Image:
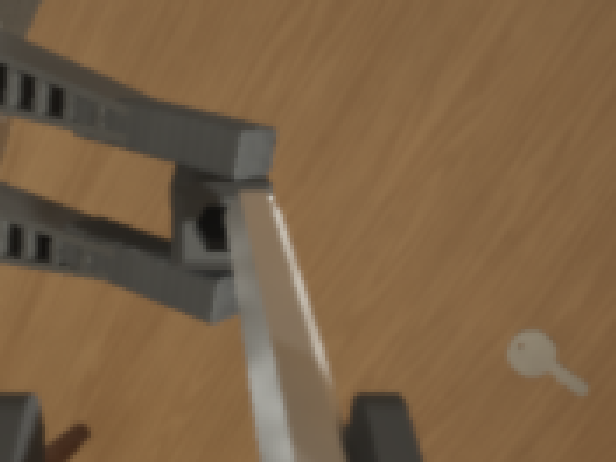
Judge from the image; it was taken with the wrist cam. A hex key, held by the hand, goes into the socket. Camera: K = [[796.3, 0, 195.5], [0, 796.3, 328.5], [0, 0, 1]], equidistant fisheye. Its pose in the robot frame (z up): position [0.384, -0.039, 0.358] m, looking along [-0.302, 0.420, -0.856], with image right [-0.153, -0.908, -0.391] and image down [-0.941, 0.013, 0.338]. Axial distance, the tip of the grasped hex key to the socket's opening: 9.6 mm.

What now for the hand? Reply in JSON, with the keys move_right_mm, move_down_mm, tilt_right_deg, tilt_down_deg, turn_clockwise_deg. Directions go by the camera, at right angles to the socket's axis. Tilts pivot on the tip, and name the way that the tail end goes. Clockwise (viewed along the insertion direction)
{"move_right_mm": -4.9, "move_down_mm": 4.4, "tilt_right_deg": -1, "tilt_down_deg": -13, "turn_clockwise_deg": 0}

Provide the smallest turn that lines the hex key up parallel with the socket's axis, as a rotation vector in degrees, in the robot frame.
[1, 12, 5]

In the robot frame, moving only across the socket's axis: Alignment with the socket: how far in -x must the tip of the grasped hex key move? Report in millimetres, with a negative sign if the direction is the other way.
4

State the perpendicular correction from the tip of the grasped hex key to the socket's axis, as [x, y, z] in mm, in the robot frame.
[-3.6, 5.1, 2.2]
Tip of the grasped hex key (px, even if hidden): [252, 212]
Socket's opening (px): [220, 228]
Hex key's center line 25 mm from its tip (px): [269, 282]
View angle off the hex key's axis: 23 degrees
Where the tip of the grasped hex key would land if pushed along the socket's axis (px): [248, 203]
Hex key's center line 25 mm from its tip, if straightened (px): [265, 243]
